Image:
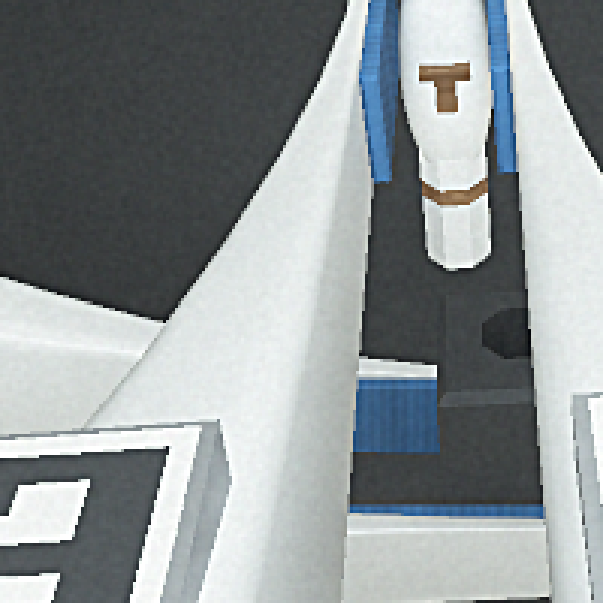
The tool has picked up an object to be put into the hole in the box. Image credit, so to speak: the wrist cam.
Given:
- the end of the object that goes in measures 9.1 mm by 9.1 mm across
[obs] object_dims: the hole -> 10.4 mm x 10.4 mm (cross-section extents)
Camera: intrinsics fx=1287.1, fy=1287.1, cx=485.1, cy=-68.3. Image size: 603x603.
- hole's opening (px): [518, 332]
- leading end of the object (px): [460, 249]
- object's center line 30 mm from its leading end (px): [447, 73]
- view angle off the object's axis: 50°
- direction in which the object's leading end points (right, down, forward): [0.05, 0.90, 0.44]
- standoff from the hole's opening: 11.5 mm
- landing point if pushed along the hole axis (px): [464, 312]

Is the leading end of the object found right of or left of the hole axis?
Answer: left

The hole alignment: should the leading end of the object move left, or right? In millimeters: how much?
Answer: right, 7.7 mm

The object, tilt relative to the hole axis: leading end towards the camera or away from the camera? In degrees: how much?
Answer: away, 2°

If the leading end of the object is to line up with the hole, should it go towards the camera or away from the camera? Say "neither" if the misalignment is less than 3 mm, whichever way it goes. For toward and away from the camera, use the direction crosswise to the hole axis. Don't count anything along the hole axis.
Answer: towards
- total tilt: 2°
